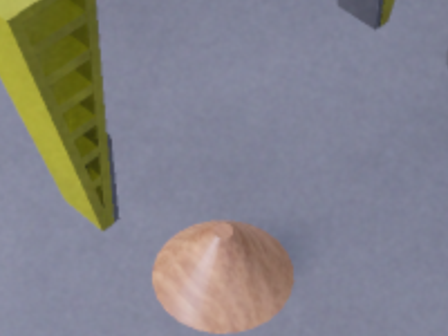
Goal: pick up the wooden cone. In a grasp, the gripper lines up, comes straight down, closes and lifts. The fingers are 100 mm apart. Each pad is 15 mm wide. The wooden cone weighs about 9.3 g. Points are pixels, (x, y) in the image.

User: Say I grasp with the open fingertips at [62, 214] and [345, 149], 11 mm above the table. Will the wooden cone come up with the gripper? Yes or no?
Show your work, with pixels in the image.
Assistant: Way in: clear.
Between the pads: nothing. They close 10 mm to the side of it.
Answer: No
